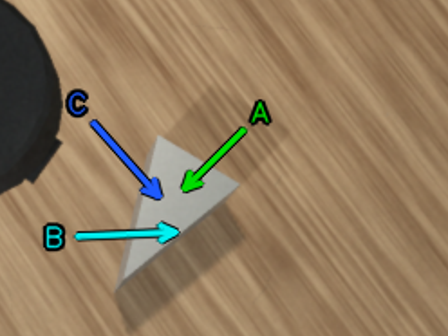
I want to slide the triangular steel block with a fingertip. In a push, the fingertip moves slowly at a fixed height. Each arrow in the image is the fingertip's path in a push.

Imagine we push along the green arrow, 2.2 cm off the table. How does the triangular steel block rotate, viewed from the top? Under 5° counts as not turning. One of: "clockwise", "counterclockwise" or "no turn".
no turn
